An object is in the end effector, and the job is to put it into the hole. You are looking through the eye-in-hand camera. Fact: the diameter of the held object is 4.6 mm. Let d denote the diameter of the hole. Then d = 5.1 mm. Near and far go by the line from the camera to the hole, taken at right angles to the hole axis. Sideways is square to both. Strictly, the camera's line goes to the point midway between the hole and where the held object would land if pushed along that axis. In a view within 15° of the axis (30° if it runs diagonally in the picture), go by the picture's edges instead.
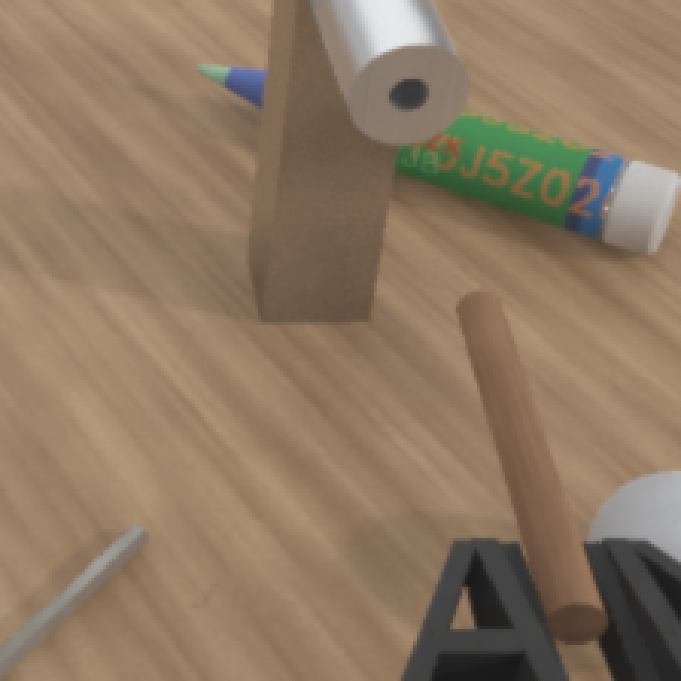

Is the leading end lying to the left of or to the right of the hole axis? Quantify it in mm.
1.9 mm left
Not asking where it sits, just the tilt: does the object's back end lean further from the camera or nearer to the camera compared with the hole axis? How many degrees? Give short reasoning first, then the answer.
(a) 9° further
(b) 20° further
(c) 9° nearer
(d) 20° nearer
If it were straight, the object would be seen about 45° from end-on
It's seen about 36° from end-on
Its back end leans 45 - 36 = 9° nearer to the camera, so its leading end points further from the camera
Answer: c
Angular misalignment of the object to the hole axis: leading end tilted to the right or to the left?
Right
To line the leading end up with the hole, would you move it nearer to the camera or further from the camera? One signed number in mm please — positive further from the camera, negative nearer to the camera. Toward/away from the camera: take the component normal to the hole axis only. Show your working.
Leading end at (478, 308), hole at (408, 95)
Gap along the axis ≈ 43.2 mm
Pushed straight in, it lands at (390, 88)
Its miss has a component of 13.5 px nearer to the camera
Scale that way ≈ 6.21 px/mm
Offset = 13.5 / 6.21 = 2.2 mm
Answer: 2.2
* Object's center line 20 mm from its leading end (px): (516, 429)
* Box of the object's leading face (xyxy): [456, 290, 501, 326]
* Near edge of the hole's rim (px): (402, 80)
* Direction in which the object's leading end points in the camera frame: [0.11, -0.48, 0.87]
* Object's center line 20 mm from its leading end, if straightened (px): (535, 448)
